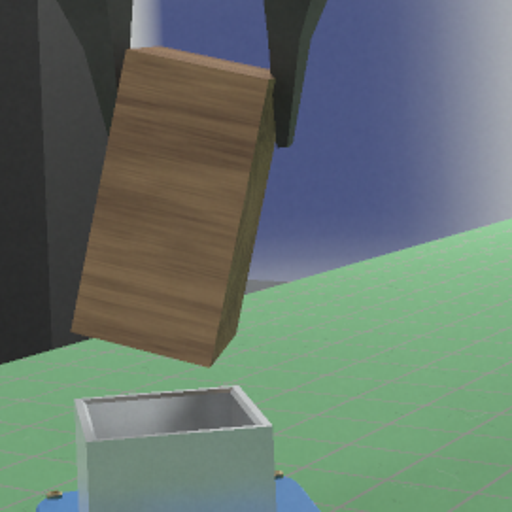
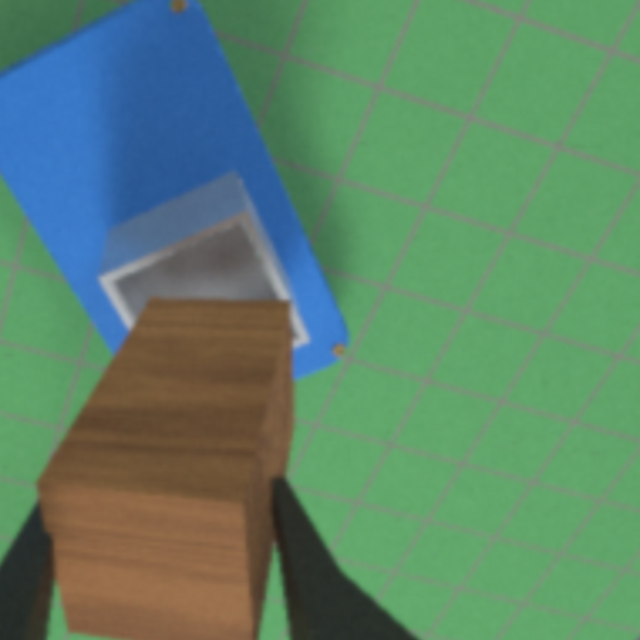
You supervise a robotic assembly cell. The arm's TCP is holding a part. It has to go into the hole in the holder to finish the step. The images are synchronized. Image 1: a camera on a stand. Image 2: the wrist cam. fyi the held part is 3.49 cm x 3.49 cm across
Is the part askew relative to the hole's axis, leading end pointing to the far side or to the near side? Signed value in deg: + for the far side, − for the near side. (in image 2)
2
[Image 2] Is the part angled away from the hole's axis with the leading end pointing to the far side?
Yes
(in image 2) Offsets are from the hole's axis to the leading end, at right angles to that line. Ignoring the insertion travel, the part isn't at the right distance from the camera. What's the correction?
Bring it closer to the camera.
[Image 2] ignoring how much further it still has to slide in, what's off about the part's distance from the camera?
it's too far
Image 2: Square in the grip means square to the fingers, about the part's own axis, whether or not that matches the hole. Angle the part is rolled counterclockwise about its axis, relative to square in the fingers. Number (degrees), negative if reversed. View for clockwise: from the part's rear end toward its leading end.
6
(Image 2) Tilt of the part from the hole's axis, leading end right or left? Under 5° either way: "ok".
Right
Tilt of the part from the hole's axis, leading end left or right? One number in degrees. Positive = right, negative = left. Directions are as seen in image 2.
14
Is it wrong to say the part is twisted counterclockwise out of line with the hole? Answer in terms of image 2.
Yes
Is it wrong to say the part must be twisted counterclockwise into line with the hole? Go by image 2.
No
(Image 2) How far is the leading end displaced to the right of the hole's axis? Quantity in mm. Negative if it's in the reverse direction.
3.1
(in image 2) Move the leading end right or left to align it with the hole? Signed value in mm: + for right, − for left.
-3.1
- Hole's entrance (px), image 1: x=168, y=411
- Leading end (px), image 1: x=156, y=333
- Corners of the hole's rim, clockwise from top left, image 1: x=85, y=400, x=229, y=388, x=258, y=424, x=97, y=437
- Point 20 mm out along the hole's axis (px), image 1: x=164, y=330
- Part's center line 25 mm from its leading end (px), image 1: x=176, y=236
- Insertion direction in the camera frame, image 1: [0.04, 1.00, -0.02]
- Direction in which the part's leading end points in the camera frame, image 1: [-0.20, 0.98, 0.06]
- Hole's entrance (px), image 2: x=206, y=310
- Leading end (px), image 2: x=223, y=360
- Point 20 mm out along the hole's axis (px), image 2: x=210, y=349
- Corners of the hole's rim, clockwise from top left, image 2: x=112, y=282, x=241, y=224, x=296, y=337, x=174, y=387
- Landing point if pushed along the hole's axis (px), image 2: x=219, y=324
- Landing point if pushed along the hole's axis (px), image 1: x=159, y=406
